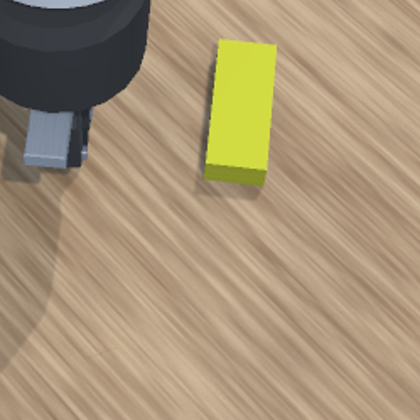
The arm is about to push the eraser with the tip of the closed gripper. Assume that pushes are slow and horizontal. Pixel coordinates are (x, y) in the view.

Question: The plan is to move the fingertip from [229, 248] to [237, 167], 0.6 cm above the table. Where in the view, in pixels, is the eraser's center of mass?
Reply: [240, 111]

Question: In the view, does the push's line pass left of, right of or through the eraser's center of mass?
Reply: Through it

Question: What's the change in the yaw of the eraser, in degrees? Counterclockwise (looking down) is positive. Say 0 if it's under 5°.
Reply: 0
